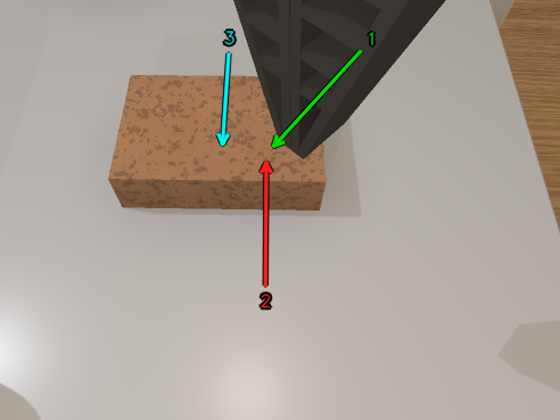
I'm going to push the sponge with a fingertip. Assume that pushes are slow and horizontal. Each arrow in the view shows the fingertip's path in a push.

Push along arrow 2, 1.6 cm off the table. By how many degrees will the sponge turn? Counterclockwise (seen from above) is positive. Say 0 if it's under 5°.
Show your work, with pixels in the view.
The push goes from (265, 285) to (266, 162).
In the view, it goes mostly up.
The center of mass is at (222, 140).
The push's line passes right of the center of mass.
Pushing up, right of the center of mass, turns it counterclockwise.
Answer: 21
